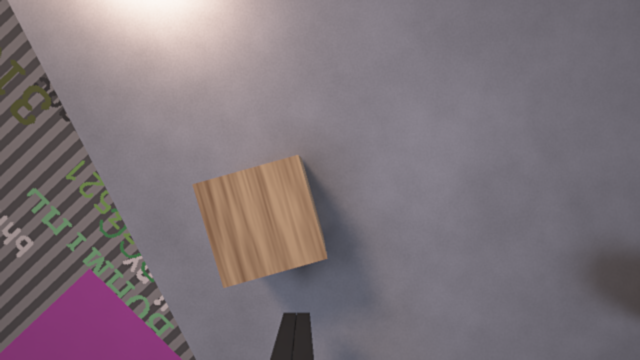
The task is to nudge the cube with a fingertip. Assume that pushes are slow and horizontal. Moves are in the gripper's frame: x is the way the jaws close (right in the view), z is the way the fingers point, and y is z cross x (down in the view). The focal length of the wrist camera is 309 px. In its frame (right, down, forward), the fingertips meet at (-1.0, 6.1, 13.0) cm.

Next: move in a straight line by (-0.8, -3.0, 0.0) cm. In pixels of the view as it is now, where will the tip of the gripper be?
(279, 252)

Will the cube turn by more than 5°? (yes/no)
no
